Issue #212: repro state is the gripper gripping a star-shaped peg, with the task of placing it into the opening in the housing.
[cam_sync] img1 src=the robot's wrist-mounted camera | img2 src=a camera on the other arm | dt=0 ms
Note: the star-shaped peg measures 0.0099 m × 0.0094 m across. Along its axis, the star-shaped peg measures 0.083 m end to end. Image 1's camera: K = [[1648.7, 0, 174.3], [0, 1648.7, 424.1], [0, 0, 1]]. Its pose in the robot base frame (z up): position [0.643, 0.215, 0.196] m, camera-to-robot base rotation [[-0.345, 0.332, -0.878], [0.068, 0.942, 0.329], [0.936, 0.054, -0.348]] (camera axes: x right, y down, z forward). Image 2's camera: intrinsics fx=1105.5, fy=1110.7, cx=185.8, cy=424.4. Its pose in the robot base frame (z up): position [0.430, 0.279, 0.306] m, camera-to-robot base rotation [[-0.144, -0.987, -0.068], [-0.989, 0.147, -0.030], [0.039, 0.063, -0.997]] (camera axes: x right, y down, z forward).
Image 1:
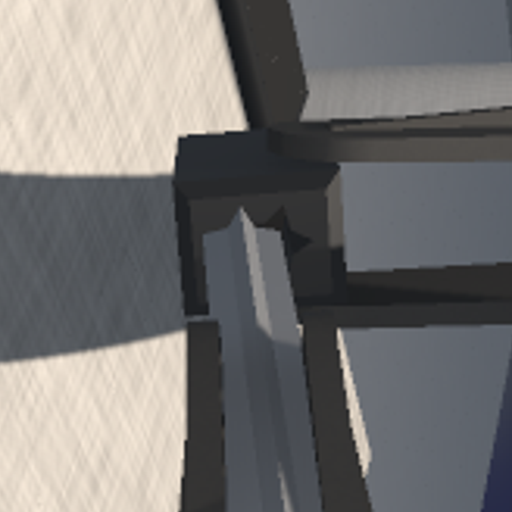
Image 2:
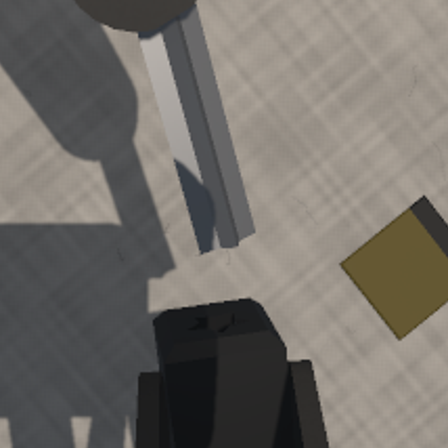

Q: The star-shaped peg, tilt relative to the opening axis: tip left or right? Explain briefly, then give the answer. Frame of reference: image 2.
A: Tip at (224, 241)
30 mm back along its center line: (172, 51)
If it were straight, that would be at (203, 43)
The difference has a component of 31.7 px left
At about 6.75 px/mm, that's 31.7 / 6.75 = 4.7 mm
Its back end leans asin(4.7 / 30) = 9° that way, so its tip points right
Answer: Right
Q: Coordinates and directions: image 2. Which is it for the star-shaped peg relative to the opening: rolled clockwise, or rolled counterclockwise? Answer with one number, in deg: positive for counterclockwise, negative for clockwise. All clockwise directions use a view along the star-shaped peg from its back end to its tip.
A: 15
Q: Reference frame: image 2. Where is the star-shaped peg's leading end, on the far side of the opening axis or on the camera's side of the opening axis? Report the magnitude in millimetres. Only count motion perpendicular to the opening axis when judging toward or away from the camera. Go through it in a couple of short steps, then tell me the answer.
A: Image 2: tip at (224, 241), opening at (217, 322)
Image 1: tip at (241, 244), opening at (273, 244)
Let g be the gap along the axis, d the offset away from image 2's camera, and s the offset to the right in image 2
s ≈ 2.5 mm
In image 2 it looks 12.5 mm out along the axis: 0.95 g + 0.31 d = 12.5
In image 1 it looks -4.0 mm across the axis (right is positive): -0.98 d + 0.18 s = -4.0
Solving: g = 11.7 mm, d = 4.5 mm
Answer: 4.5 mm to the far side
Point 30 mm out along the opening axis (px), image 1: (282, 300)
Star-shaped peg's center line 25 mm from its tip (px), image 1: (252, 325)
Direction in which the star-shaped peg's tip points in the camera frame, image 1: [-0.02, -0.47, 0.88]
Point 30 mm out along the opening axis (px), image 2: (195, 130)
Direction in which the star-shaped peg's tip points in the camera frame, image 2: [0.27, 0.87, 0.41]
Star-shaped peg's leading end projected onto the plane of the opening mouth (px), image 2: (232, 312)
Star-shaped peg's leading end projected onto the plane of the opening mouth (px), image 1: (240, 225)
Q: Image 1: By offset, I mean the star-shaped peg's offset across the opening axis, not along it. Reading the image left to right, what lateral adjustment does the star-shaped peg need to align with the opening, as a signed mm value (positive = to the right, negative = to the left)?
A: +4.5 mm
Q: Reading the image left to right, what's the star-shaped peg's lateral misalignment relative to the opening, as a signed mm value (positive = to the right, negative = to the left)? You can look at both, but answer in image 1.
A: -4.5 mm
